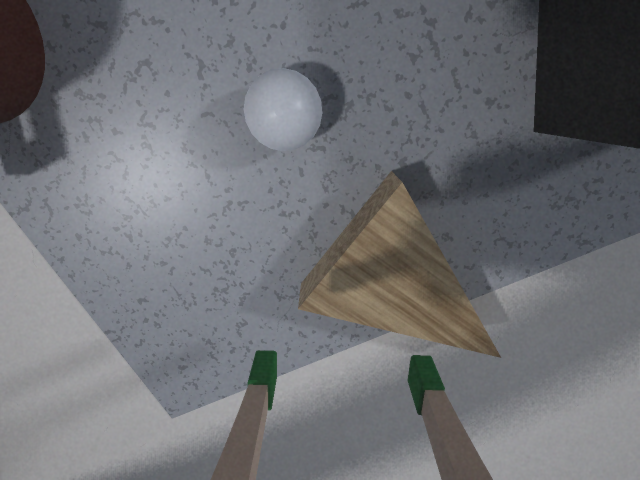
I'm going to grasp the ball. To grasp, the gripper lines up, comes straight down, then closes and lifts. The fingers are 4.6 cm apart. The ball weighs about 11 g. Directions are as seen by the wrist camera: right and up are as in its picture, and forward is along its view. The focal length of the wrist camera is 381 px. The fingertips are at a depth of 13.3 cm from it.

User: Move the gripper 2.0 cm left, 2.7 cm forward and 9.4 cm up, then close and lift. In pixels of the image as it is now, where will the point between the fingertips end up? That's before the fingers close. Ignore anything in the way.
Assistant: (290, 120)

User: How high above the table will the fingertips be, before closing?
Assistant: 1.7 cm

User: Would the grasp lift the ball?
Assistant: Yes

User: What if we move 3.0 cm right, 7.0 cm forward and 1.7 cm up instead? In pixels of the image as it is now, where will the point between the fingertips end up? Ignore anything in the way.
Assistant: (391, 289)

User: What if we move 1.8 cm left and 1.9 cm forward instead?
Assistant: (295, 349)

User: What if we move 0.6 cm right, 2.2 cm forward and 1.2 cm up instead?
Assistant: (353, 318)
